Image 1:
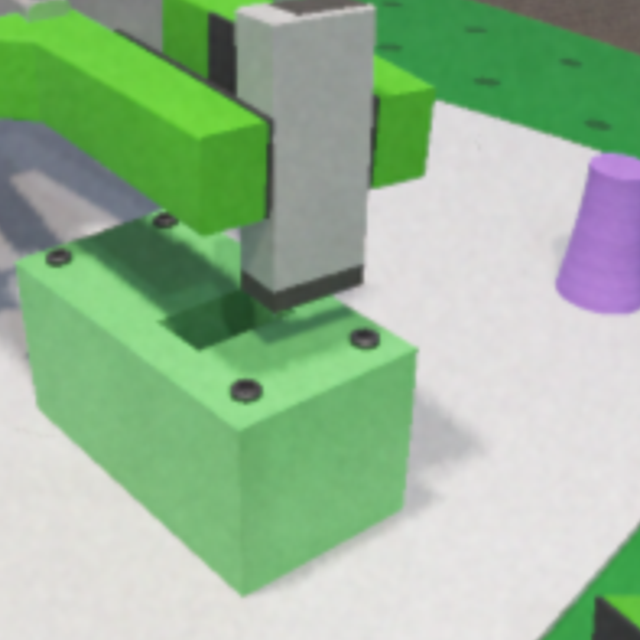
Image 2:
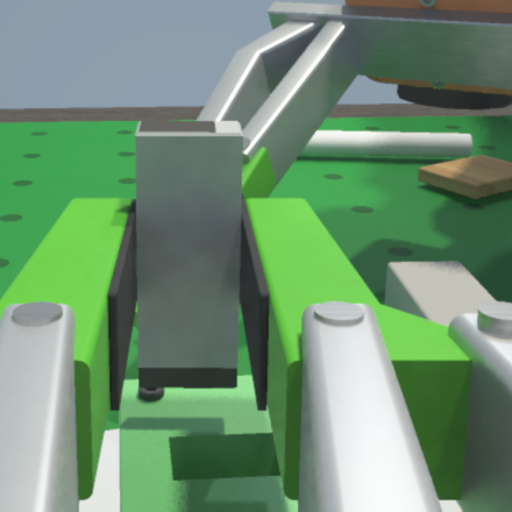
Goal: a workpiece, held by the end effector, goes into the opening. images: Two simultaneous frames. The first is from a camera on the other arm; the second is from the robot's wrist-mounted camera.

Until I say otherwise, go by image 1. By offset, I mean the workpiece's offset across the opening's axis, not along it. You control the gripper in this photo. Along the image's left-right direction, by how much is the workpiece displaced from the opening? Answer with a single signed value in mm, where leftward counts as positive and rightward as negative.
-11.1 mm

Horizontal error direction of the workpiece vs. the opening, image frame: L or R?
R

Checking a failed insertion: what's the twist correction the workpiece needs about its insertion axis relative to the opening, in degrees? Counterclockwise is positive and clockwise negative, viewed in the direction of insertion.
5°

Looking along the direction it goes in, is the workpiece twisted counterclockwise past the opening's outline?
No.

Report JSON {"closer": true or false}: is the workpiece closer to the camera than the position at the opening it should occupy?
{"closer": true}

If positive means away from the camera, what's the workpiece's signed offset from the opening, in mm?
-5.1 mm

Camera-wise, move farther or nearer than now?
Farther
